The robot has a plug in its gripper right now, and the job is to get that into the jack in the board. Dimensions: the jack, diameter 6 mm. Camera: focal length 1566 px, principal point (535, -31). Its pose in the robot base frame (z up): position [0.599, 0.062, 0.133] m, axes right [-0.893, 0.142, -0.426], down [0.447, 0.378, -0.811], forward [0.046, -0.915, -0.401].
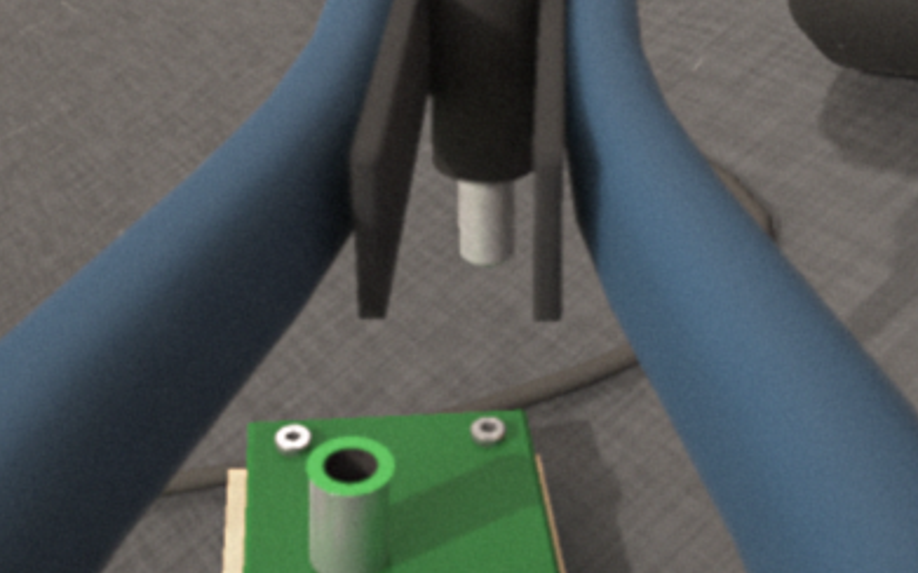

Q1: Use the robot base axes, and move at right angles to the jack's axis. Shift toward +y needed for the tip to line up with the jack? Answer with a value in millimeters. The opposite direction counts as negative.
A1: -5.1
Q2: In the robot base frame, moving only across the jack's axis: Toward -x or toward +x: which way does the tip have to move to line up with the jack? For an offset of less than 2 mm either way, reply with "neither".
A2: +x
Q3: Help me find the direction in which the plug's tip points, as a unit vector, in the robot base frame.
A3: [0.44, 0.02, -0.90]
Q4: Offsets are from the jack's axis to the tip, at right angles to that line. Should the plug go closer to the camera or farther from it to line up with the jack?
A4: Farther
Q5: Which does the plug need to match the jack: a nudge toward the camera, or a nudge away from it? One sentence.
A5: It needs a nudge away from the camera.
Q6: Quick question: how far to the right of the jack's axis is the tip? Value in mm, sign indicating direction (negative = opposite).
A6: +13.3
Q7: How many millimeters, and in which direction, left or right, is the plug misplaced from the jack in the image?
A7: 13.3 mm, right
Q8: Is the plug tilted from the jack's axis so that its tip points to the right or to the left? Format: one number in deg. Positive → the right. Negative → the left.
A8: +3
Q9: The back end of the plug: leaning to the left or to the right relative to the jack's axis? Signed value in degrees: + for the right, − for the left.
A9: -3
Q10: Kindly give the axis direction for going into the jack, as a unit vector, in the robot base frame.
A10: [0.48, 0.00, -0.88]
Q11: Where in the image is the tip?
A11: (488, 256)
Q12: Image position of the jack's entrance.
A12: (350, 465)
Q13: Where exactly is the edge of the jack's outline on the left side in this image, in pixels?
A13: (322, 465)
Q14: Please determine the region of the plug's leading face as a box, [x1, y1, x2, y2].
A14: [468, 246, 507, 267]
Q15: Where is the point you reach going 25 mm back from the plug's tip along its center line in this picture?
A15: (485, 23)
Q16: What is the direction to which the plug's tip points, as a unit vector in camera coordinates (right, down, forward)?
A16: [0.00, 0.93, 0.36]
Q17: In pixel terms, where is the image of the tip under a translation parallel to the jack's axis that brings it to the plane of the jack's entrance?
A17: (475, 491)
